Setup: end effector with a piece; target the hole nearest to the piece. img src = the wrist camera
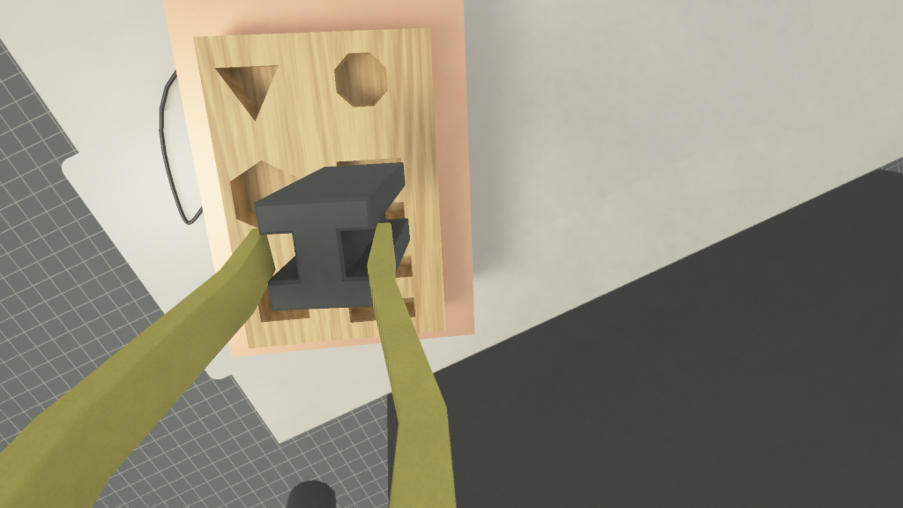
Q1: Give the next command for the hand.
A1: Swing the piece's rear end 9° right, pivoting on its tip. Shift the piece 0.85 cm down in the image. Then slide it straight in.
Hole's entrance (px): (371, 191)
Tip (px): (368, 203)
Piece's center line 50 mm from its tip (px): (345, 227)
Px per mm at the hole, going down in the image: 1.5
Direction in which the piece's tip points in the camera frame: [0.04, -0.29, 0.96]
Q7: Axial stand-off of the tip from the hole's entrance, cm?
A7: Unclear from nearly end-on: roughly 6.60 to 10.30 cm. A side view would help.
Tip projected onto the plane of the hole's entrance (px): (371, 178)
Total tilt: 9°
